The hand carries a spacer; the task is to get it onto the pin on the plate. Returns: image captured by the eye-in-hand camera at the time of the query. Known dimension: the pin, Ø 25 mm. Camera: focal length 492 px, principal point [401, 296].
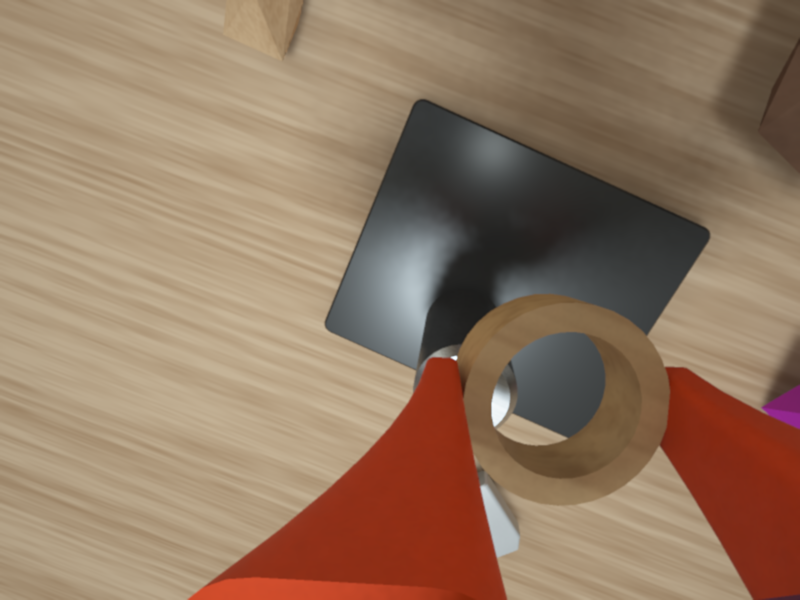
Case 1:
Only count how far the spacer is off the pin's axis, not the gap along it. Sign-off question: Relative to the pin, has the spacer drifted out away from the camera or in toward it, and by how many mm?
In toward the camera, 8 mm

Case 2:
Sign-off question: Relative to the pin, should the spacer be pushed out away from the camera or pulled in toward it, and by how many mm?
Out away from the camera, 8 mm

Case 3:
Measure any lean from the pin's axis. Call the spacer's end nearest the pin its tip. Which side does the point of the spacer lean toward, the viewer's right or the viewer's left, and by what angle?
The viewer's left, 10°

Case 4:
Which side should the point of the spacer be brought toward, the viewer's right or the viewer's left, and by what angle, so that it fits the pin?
The viewer's right, 10°

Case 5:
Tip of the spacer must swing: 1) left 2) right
2

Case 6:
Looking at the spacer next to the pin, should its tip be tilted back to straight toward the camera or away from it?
Its tip should be tilted back toward the camera.

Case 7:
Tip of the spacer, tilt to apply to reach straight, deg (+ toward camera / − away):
9°

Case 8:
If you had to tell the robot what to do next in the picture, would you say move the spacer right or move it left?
I'd say move it left.

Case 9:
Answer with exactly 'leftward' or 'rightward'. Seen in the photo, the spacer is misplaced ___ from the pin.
rightward
